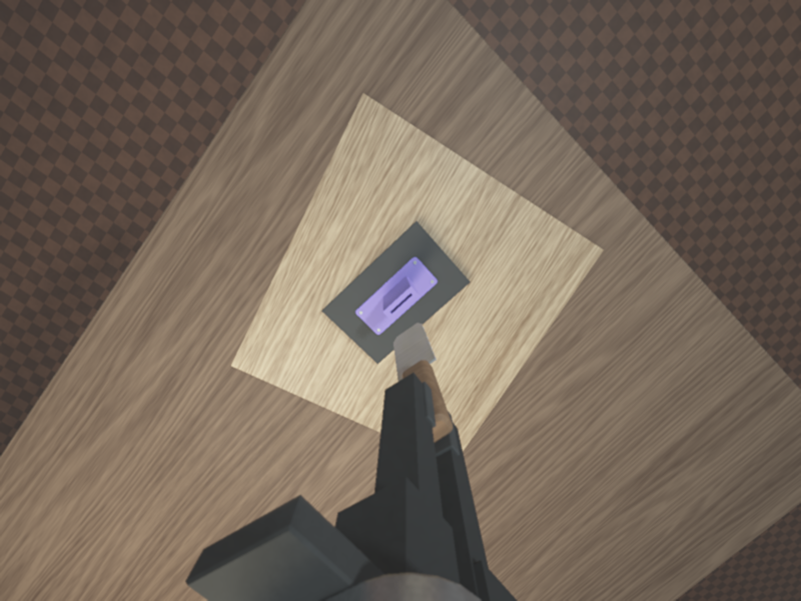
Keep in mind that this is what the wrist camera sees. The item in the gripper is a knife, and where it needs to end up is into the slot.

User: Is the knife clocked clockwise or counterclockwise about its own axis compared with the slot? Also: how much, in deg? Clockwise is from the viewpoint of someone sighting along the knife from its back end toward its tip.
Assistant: 7° clockwise
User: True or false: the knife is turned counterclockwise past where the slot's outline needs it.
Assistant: False
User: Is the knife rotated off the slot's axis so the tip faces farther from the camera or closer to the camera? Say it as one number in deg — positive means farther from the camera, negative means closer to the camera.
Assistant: -1
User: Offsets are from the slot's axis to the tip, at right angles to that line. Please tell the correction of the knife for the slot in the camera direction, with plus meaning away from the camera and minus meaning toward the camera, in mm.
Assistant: -4.4 mm
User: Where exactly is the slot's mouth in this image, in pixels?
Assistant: [401, 303]
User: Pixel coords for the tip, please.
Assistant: [407, 330]
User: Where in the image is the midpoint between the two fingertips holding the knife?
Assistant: [421, 408]
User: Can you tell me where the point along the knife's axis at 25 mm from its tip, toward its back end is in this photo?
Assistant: [410, 342]
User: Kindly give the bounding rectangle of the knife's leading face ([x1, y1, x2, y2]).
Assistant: [396, 323, 417, 337]
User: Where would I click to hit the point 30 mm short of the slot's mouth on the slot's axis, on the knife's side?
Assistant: [403, 312]
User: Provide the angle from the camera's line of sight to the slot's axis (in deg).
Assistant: 16
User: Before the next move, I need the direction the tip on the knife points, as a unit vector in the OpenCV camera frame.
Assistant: [-0.07, -0.26, 0.96]
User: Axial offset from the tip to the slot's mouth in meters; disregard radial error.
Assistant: Can't tell exactly from this far: probably 0.0380 to 0.0720 m. A closer look would settle it.
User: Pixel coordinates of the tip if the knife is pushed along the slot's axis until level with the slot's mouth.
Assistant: [401, 307]
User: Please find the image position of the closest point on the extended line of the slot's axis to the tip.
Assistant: [406, 325]
